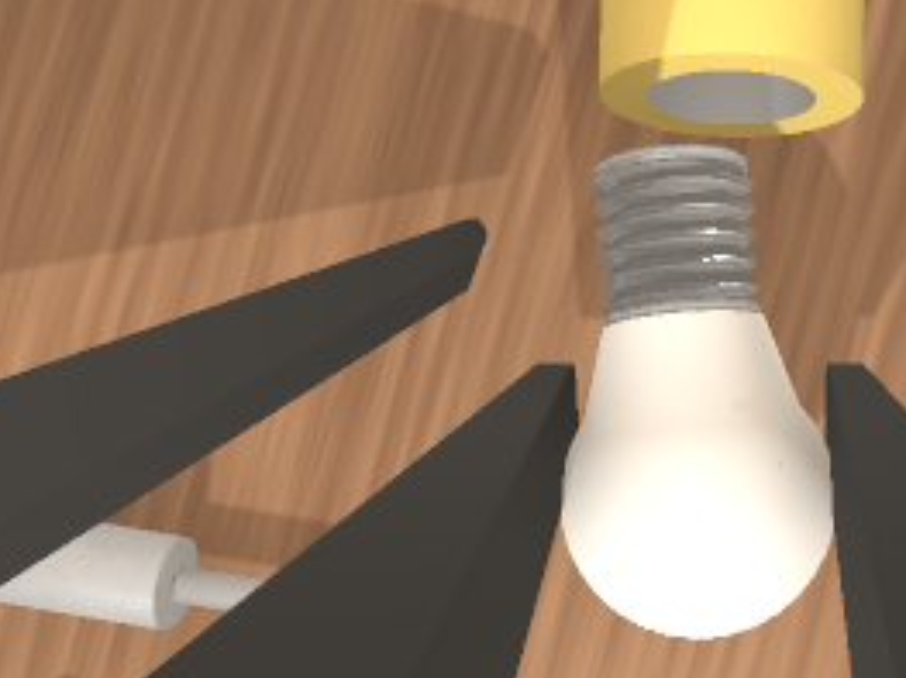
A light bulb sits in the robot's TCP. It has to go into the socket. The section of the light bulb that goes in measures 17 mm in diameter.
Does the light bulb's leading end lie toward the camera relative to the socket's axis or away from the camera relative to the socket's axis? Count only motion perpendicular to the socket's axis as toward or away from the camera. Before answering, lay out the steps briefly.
Leading end at x=670, y=165, socket at x=731, y=99
Gap along the axis ≈ 8.0 mm
Pushed straight in, it lands at x=671, y=90
Its miss has a component of 6.6 px toward the camera
Scale that way ≈ 3.01 px/mm
Offset = 6.6 / 3.01 = 2.2 mm
So: toward
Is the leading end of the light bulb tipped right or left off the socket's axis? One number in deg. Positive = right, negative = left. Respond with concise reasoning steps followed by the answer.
Leading end at x=670, y=165
30 mm back along its center line: x=694, y=448
If it were straight, that would be at x=665, y=449
The difference has a component of 29.7 px right
At about 9.64 px/mm, that's 29.7 / 9.64 = 3.1 mm
Its tail end leans asin(3.1 / 30) = 6° that way, so its leading end points left
So: -6
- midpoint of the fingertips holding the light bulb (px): x=701, y=402
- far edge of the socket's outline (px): x=729, y=124
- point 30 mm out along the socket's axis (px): x=727, y=376
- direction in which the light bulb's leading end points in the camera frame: [-0.09, -0.99, 0.06]
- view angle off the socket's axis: 72°
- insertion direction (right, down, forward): [0.01, -1.00, 0.06]
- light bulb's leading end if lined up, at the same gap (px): x=730, y=172
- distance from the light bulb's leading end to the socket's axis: 6.7 mm
